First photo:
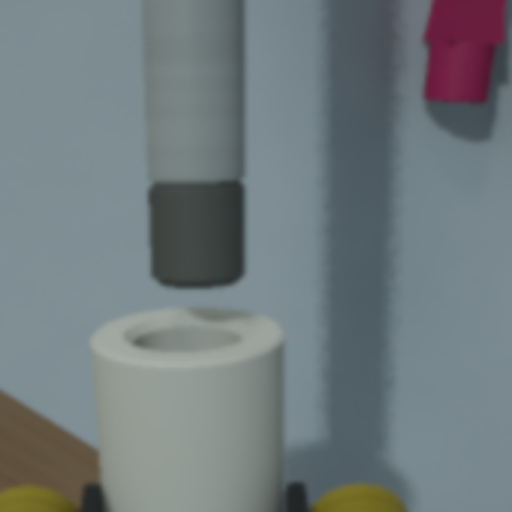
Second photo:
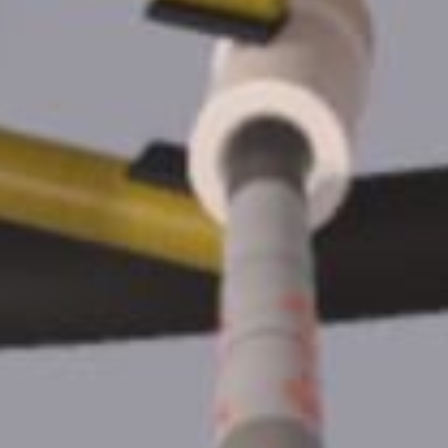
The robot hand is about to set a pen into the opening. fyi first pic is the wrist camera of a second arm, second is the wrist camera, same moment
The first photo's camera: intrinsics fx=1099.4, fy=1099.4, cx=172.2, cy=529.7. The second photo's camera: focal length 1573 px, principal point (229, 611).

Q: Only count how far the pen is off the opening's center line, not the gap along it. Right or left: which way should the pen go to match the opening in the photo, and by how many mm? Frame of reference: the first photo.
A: Left, 2 mm

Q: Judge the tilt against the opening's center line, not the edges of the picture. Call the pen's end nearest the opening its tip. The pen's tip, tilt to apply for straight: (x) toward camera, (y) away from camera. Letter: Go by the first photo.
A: y
